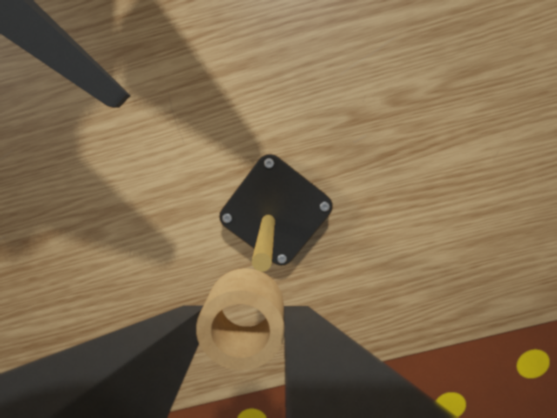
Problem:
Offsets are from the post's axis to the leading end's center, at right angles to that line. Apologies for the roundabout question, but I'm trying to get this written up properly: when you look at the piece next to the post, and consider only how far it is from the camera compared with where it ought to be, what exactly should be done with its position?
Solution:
Move it closer to the camera
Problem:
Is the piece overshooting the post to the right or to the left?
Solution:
left
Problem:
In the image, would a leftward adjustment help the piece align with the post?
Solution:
No
